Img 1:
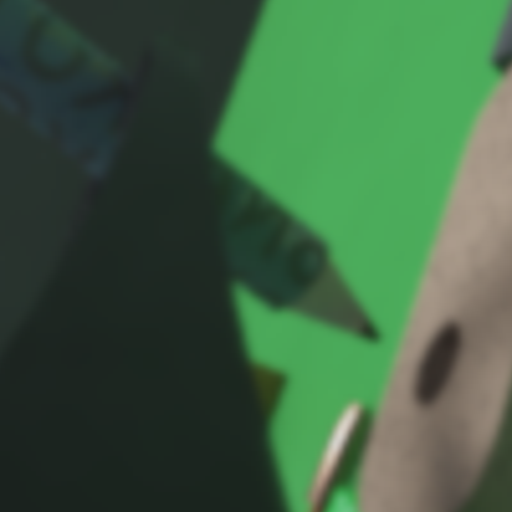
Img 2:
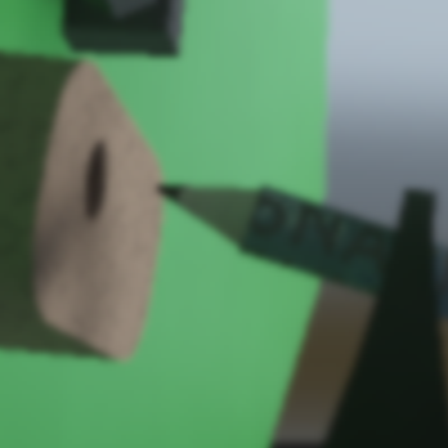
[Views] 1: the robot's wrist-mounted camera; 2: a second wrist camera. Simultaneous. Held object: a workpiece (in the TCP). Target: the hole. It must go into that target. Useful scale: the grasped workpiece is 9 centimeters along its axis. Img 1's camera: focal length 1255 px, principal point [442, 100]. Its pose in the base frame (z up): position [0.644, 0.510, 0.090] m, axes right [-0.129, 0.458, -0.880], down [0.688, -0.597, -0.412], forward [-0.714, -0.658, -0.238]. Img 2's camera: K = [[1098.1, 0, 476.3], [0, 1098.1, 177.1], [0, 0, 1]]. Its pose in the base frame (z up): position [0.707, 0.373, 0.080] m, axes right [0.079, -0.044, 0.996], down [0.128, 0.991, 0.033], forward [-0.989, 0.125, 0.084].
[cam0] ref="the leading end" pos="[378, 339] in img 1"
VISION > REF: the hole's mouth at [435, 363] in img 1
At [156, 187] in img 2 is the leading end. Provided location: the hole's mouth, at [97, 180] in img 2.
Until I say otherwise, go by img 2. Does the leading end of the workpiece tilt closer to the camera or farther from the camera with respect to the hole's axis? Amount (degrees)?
9° closer
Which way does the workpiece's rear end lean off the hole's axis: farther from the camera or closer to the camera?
Farther
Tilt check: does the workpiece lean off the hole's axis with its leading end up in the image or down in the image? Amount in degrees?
13° up
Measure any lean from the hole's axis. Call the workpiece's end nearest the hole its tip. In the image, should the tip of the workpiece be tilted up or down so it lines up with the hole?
down
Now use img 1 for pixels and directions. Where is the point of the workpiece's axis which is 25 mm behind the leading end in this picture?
[216, 209]
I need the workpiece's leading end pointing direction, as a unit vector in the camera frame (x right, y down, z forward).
[0.68, 0.63, 0.37]
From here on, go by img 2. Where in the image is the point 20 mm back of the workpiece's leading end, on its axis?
[301, 234]
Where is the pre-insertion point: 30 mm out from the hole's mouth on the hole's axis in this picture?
[325, 203]
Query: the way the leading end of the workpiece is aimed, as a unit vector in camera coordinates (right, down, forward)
[-0.92, -0.32, -0.20]
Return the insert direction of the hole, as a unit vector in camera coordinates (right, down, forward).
[-0.99, -0.10, -0.06]
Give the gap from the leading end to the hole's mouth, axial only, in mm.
7.8
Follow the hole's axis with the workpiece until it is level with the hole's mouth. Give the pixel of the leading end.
[96, 181]
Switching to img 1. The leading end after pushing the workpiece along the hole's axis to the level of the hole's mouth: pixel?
[436, 364]
